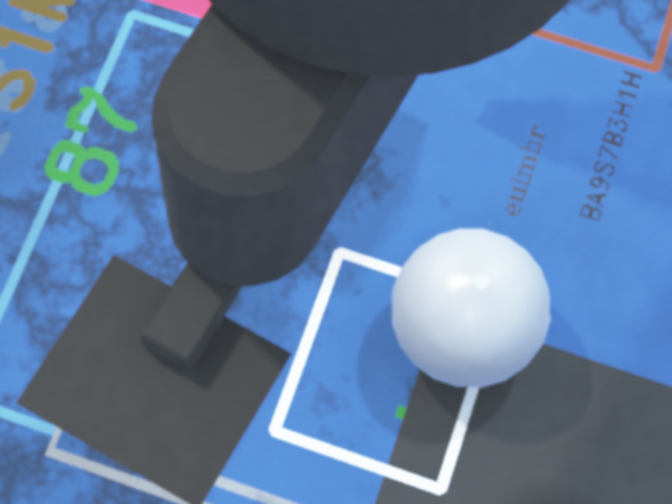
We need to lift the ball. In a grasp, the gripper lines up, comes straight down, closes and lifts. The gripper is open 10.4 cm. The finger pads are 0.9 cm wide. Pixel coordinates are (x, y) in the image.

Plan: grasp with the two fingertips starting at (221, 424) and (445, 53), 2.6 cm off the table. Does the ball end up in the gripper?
No
